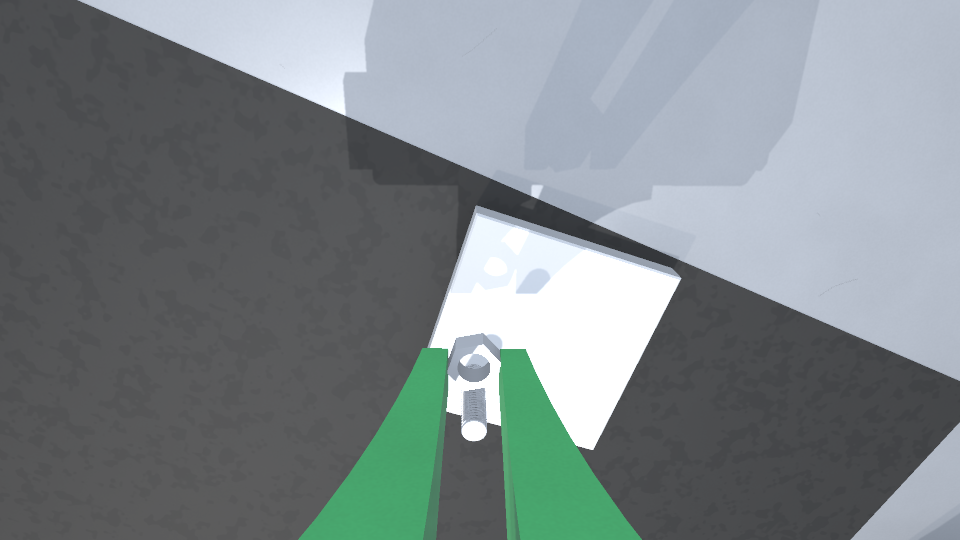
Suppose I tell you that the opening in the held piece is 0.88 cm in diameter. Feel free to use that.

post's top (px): x=474, y=431
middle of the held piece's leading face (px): x=474, y=355
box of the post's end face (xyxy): [461, 420, 487, 441]
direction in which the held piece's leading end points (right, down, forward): [0.00, -0.36, 0.93]
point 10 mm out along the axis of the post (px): x=474, y=454
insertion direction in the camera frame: [-0.02, -0.38, 0.93]
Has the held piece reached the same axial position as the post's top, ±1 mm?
yes
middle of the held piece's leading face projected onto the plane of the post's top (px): x=474, y=354
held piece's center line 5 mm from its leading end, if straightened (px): x=474, y=364
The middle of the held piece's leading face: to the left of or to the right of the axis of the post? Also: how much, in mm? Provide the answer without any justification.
right, 0.4 mm
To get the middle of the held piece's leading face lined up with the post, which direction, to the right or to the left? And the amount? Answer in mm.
left, 0.4 mm
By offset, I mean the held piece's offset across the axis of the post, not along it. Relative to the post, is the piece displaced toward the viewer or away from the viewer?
Toward the viewer
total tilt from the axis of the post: 1°
